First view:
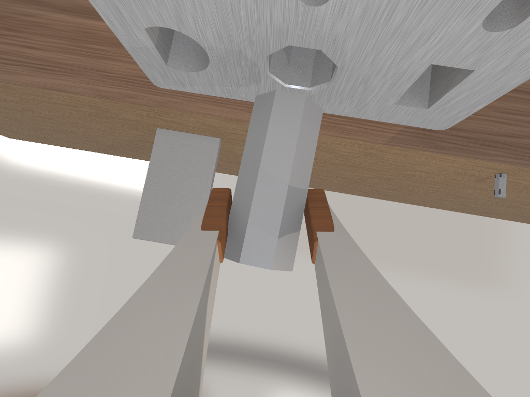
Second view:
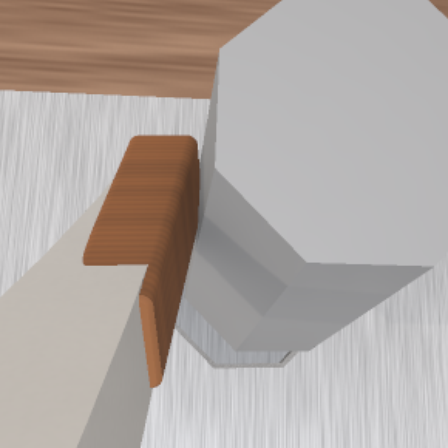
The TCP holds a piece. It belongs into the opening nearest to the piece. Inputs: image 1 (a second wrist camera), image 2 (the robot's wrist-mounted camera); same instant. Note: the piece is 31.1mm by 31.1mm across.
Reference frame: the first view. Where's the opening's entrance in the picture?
(300, 70)

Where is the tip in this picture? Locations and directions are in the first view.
(288, 108)

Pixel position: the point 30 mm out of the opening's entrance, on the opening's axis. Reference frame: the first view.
(291, 129)

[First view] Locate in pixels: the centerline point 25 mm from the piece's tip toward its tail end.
(278, 159)

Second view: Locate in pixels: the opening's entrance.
(249, 283)

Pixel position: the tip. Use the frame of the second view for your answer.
(273, 264)

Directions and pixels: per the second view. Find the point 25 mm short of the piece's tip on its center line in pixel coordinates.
(294, 230)

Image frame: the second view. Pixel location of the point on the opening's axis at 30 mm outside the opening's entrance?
(262, 253)

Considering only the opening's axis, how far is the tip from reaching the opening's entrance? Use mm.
20.0 mm

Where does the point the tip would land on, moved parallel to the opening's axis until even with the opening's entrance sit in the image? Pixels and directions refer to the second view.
(263, 283)

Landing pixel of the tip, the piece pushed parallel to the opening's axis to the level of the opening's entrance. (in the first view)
(294, 69)

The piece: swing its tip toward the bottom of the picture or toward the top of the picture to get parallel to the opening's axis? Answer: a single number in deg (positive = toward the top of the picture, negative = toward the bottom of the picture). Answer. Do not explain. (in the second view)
1

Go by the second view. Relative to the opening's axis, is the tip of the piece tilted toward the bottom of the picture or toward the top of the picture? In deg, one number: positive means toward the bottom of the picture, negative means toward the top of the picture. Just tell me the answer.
1

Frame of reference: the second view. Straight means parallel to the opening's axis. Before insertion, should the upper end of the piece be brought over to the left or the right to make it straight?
left

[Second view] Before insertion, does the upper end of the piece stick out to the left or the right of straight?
right

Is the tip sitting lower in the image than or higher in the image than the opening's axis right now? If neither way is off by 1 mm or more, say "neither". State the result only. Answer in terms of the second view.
neither

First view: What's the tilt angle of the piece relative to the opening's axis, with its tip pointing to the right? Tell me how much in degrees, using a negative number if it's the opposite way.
2
